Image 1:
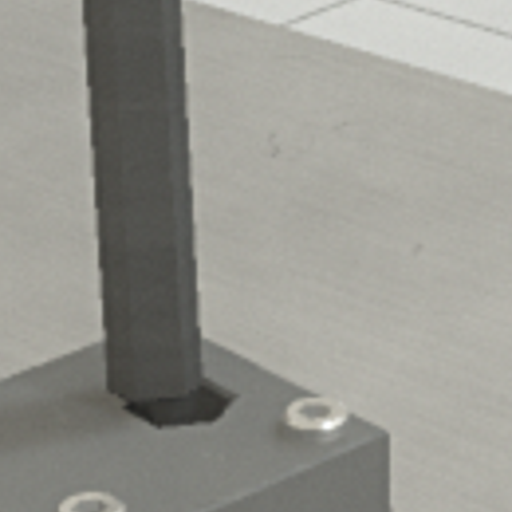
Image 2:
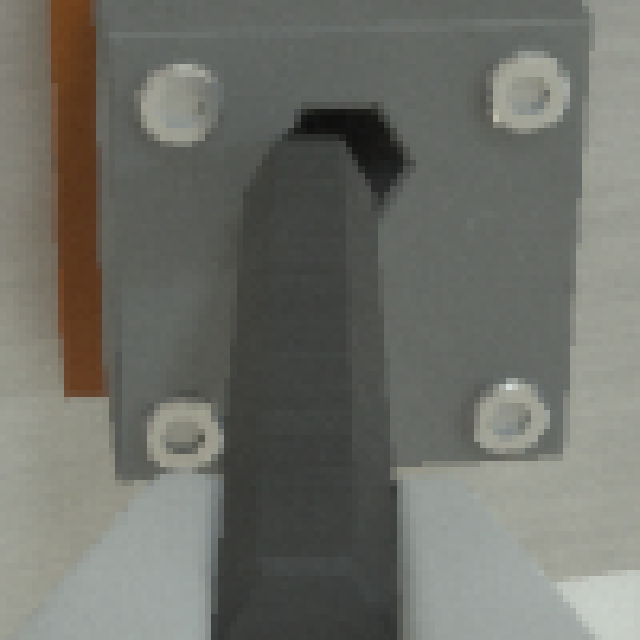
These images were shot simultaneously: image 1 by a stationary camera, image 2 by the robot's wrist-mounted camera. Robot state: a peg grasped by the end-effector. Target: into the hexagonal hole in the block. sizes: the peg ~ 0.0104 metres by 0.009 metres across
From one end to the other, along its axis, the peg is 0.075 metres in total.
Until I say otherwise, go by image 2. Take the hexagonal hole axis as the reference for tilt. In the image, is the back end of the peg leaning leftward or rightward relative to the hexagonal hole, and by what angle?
Leftward, 6°
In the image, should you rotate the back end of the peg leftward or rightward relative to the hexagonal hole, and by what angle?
Rightward, 6°
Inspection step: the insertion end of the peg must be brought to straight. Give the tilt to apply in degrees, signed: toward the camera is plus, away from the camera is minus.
7°
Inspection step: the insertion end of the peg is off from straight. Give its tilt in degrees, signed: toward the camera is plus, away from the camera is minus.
-7°
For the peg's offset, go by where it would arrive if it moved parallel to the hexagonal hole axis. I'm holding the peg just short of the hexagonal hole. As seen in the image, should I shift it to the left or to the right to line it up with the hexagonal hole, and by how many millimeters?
To the right, 2.8 mm
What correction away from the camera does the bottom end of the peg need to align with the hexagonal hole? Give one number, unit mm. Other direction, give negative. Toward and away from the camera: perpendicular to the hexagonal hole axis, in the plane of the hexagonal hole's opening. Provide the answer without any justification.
-0.6
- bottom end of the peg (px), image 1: [155, 391]
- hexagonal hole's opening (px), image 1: [180, 401]
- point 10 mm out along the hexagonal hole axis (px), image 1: [176, 318]
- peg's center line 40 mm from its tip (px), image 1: [133, 29]
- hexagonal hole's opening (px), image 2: [339, 168]
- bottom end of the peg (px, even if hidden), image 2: [309, 189]
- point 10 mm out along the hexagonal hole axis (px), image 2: [357, 219]
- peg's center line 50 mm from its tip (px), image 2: [307, 445]
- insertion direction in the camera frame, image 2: [-0.13, -0.43, 0.90]
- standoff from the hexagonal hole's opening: 0.8 mm
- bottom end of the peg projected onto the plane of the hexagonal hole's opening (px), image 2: [308, 185]
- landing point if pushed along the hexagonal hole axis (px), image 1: [156, 398]
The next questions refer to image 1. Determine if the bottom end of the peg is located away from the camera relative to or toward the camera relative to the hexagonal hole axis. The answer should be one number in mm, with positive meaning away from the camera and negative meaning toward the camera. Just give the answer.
1.2
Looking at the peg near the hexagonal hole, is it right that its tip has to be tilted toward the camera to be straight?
No
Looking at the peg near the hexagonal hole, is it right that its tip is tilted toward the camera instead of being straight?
Yes
